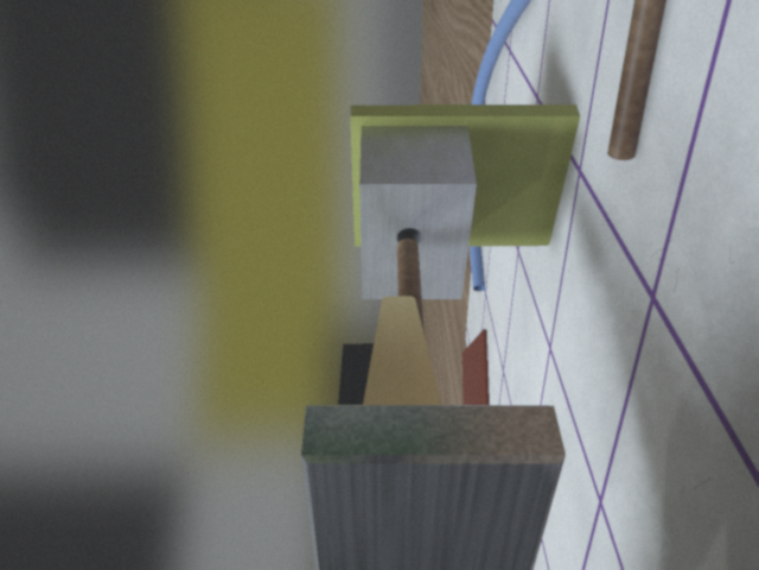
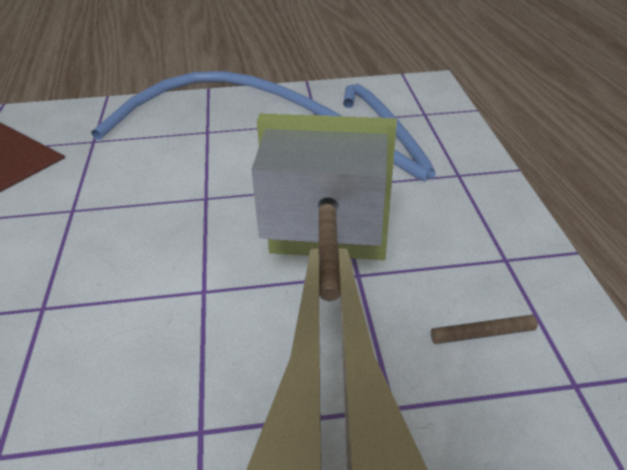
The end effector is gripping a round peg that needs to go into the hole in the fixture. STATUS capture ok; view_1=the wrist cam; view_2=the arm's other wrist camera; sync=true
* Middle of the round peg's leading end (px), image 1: (407, 246)
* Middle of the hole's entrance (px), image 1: (409, 237)
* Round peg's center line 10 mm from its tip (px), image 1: (408, 271)
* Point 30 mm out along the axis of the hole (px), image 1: (413, 326)
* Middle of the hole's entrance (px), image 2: (328, 205)
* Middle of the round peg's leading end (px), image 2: (327, 210)
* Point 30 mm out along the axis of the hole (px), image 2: (318, 270)
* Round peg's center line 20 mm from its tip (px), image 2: (328, 253)
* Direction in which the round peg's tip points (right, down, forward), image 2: [0.00, -0.65, 0.76]
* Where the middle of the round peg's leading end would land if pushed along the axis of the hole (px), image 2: (328, 204)
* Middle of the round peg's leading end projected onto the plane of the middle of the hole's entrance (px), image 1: (407, 237)
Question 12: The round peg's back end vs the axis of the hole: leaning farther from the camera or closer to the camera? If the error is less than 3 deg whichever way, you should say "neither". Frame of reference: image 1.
Closer
